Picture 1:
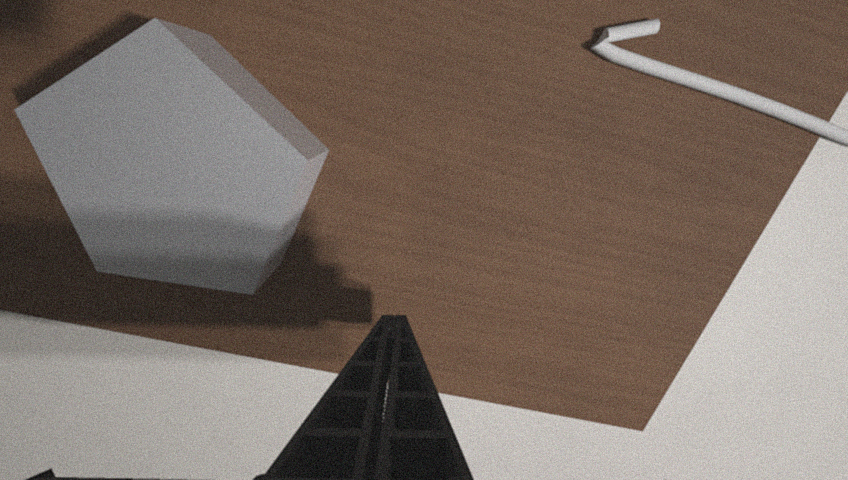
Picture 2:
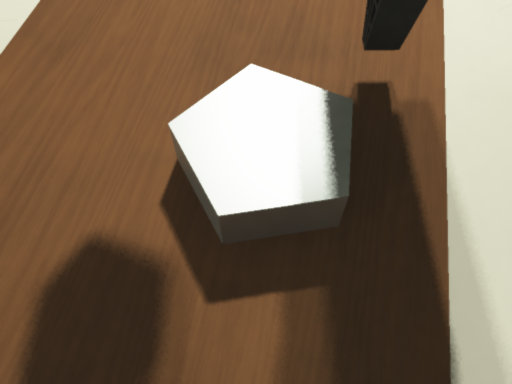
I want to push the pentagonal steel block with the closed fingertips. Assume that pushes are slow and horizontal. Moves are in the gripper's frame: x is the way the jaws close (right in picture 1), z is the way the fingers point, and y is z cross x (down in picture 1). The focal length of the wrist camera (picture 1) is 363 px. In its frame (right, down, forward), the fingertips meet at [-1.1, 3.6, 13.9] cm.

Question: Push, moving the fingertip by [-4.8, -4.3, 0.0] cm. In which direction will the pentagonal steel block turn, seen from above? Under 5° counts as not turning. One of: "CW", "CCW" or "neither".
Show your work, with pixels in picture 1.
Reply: The push goes from [394, 334] to [252, 226].
In picture 1, it goes mostly left.
The center of mass is at [193, 173]. Projected to the push's height, it's at [186, 175].
The push's line passes through the center of mass.
Pushing left, through the center of mass, slides it with almost no turn.
Answer: neither
